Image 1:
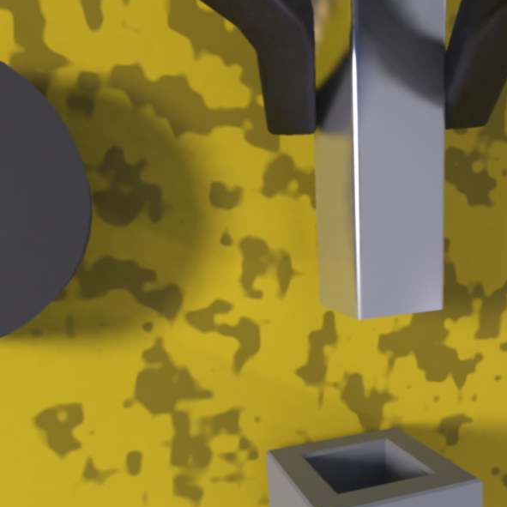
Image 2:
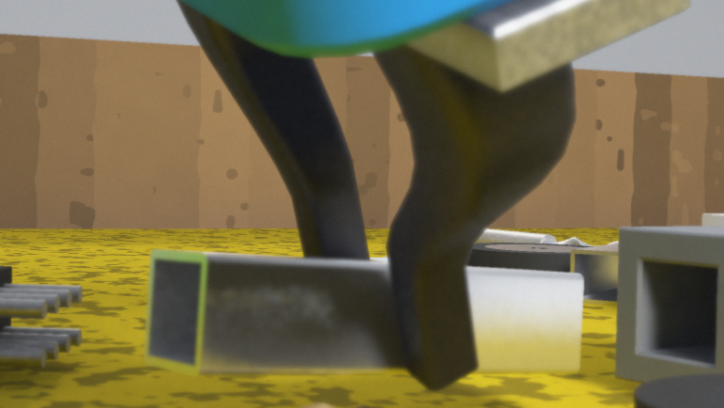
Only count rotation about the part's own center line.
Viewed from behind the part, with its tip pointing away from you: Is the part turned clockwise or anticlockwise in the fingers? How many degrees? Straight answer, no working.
22° anticlockwise
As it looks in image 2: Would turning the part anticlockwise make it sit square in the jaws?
no
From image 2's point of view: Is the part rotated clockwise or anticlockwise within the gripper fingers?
anticlockwise
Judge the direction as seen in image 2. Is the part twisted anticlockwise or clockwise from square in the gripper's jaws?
anticlockwise
